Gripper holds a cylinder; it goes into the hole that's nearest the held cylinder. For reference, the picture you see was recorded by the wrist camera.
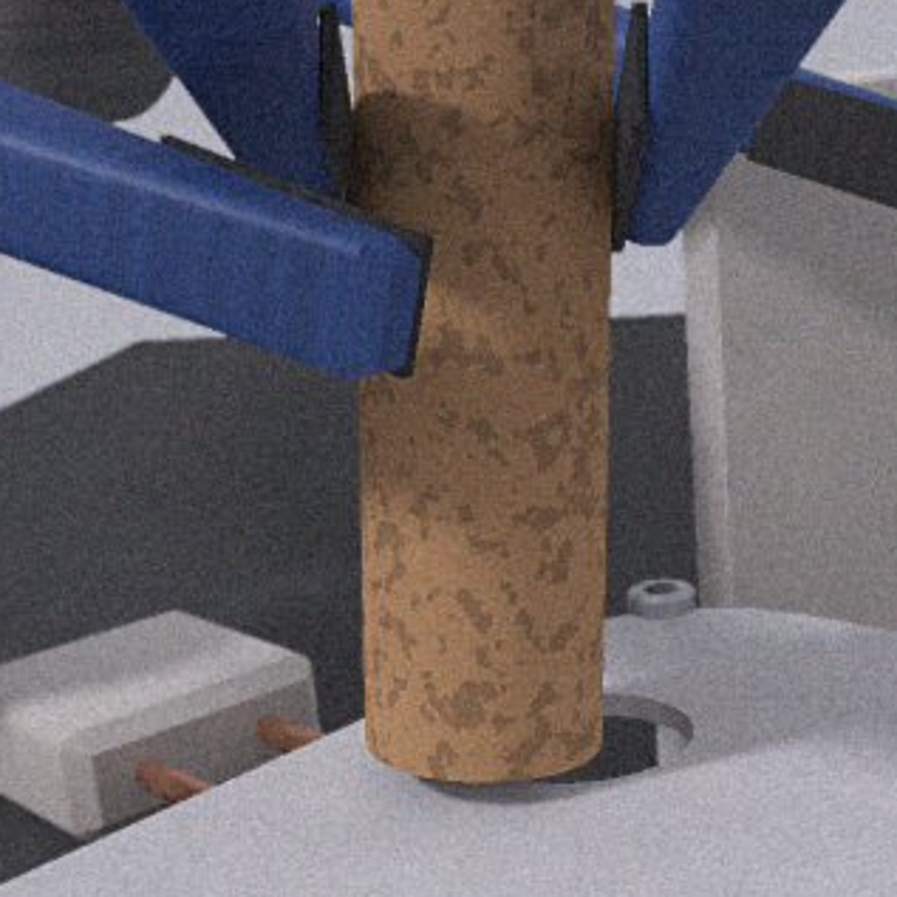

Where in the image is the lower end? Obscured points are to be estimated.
[483, 739]

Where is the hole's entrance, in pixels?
[577, 735]

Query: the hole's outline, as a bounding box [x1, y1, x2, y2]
[463, 693, 693, 783]

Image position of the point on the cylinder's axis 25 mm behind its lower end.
[483, 438]

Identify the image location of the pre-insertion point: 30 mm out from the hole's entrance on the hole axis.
[551, 387]

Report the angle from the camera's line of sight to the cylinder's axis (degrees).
70

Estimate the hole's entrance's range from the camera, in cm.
15.4 cm

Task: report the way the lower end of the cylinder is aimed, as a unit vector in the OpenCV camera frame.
[0.00, 0.96, 0.27]

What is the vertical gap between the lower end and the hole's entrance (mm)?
2.2

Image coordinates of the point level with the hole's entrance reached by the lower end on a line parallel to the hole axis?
[486, 764]

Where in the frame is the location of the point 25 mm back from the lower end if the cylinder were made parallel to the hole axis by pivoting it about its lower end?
[456, 443]

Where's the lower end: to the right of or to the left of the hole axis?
left

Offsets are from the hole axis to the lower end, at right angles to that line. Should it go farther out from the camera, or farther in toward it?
Farther out from the camera, 4.6 mm.

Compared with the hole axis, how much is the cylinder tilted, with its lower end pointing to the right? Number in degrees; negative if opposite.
-5

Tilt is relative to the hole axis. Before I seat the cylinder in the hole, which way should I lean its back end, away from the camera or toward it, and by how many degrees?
Toward the camera, by 3 degrees.
